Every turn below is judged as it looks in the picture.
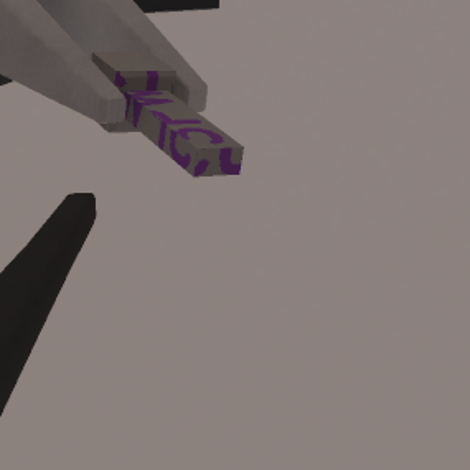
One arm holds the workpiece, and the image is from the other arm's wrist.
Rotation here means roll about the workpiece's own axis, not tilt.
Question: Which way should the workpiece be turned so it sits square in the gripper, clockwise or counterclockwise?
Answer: Counterclockwise
